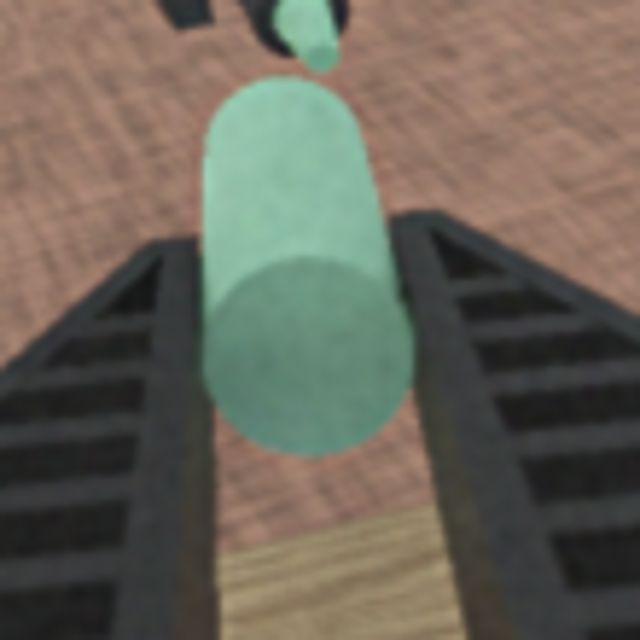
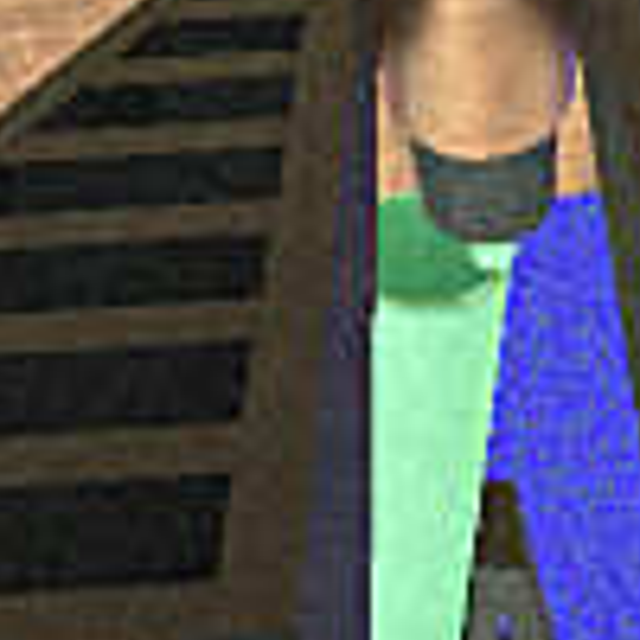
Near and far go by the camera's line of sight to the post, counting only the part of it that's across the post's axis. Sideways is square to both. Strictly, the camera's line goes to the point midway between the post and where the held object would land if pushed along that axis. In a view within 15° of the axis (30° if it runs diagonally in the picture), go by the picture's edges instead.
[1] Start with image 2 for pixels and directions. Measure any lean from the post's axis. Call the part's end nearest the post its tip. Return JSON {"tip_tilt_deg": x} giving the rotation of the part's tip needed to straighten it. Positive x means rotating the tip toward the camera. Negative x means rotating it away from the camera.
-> {"tip_tilt_deg": 18}
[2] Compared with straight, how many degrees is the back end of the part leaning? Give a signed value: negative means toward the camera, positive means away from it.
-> -18°
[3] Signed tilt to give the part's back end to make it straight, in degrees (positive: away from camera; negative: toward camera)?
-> +18°
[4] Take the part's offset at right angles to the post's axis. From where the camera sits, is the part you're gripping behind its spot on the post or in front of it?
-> Behind
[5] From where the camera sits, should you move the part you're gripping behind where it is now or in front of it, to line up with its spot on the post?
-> In front
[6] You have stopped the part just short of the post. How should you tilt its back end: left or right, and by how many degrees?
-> Right, 10°
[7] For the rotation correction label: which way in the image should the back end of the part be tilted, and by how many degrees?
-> Right, 10°
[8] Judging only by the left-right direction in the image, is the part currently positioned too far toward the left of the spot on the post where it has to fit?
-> Yes
